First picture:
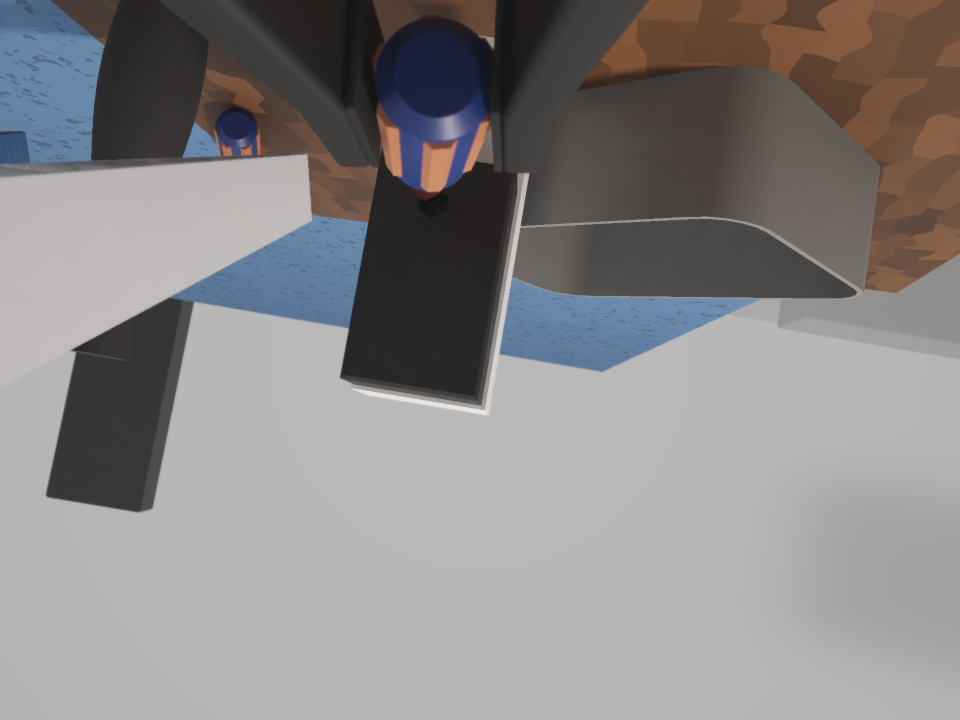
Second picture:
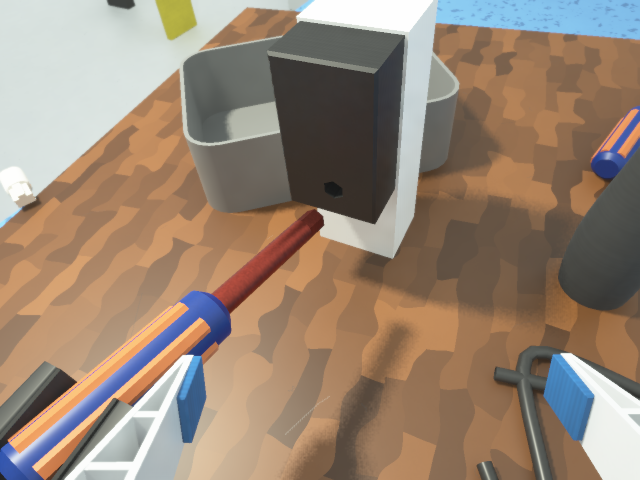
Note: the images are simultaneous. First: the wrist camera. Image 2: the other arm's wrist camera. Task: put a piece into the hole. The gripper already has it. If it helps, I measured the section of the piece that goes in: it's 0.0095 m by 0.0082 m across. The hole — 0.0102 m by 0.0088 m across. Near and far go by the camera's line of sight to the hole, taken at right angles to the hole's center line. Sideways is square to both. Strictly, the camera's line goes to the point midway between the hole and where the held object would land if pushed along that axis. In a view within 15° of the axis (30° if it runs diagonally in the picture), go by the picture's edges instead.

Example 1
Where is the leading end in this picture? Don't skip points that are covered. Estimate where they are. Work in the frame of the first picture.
(425, 185)
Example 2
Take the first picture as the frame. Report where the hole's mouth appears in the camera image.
(433, 202)
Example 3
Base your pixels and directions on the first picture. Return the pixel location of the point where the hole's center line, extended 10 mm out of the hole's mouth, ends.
(430, 193)
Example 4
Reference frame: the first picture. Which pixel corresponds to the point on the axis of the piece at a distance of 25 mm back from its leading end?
(426, 172)
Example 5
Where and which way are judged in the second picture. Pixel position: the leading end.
(316, 217)
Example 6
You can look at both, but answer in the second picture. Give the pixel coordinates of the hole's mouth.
(333, 190)
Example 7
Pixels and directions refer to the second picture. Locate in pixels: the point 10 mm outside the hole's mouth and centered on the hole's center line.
(323, 204)
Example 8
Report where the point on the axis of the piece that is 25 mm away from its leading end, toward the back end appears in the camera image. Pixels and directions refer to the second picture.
(279, 251)
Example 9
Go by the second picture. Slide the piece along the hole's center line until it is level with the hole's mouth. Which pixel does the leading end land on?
(334, 190)
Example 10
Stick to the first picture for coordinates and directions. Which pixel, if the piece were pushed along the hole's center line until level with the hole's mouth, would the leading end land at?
(431, 201)
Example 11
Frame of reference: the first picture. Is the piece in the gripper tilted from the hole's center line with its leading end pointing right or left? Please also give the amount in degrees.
3.4 deg left
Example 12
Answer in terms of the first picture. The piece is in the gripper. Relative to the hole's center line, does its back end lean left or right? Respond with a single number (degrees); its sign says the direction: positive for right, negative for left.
3.4
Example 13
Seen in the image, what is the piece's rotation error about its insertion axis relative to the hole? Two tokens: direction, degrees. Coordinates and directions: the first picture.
anticlockwise 6.6
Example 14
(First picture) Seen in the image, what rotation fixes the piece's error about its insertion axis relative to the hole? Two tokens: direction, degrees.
clockwise 6.6
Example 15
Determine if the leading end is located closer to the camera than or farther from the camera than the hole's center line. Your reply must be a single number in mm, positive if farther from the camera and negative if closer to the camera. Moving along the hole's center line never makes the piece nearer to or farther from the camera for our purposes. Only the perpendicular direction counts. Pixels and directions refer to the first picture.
0.4
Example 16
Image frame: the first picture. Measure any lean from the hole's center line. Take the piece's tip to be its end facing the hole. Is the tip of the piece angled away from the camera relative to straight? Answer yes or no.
yes
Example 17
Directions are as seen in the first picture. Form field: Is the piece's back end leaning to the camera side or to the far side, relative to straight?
The back end leans 10.8° to the camera side.
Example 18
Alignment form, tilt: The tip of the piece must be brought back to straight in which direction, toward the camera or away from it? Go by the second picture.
The tip must be brought back 3.2° toward the camera.
